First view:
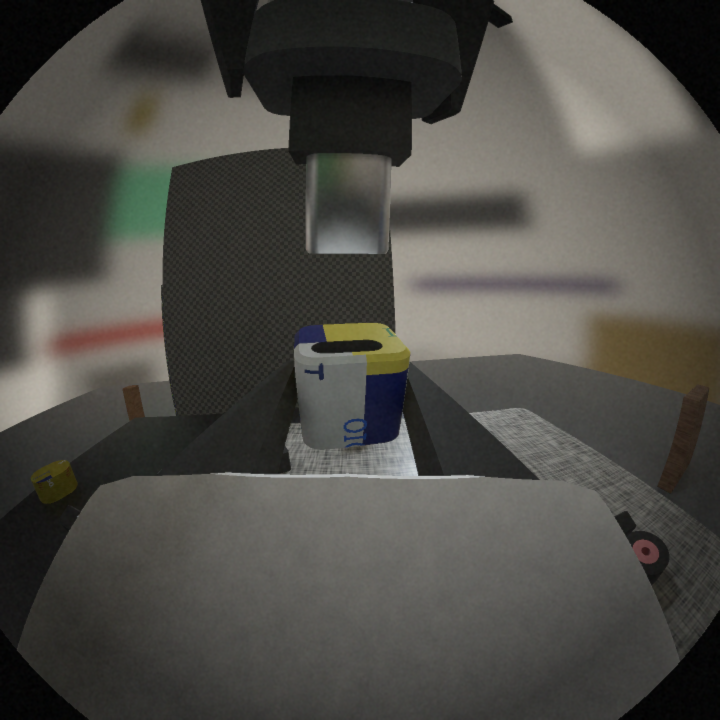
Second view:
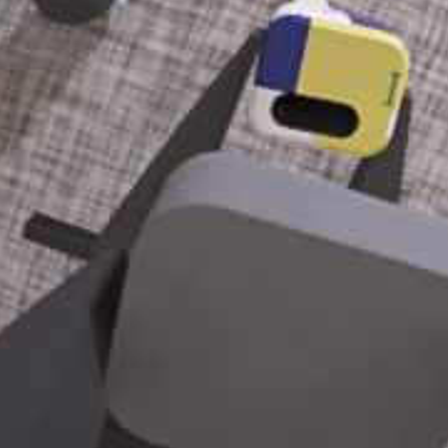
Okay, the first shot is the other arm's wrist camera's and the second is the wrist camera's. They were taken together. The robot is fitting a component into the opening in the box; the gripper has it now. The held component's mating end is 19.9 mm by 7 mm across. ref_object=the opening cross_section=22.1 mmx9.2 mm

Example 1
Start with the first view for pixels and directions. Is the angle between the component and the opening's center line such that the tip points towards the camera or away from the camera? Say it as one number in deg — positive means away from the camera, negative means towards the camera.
0

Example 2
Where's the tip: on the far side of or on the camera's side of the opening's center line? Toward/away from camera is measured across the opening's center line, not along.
Camera's side

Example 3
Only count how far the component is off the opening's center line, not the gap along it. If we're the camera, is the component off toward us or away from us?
toward us

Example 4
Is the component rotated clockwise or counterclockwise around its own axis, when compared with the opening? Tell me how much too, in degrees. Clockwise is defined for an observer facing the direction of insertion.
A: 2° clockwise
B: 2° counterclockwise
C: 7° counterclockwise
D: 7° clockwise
D

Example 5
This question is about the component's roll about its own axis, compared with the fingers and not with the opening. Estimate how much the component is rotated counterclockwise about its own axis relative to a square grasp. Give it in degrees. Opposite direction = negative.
-18
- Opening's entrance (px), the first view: (347, 346)
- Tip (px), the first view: (347, 252)
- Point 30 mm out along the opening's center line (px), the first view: (348, 245)
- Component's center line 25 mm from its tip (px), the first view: (349, 154)
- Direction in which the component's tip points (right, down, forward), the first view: [-0.02, 0.88, 0.48]
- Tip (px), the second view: (299, 189)
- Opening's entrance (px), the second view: (315, 115)
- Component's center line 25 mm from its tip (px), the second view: (299, 239)
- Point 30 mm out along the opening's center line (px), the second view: (317, 152)
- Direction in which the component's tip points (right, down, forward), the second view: [-0.04, -0.47, 0.88]
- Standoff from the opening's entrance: 28.7 mm
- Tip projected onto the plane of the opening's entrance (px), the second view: (299, 148)
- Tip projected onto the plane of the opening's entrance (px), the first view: (345, 359)

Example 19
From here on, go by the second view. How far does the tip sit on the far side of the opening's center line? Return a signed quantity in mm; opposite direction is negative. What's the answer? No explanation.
+8.3

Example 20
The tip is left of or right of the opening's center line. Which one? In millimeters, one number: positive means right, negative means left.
-4.1

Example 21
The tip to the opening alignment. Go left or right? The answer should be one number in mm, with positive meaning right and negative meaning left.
+4.1
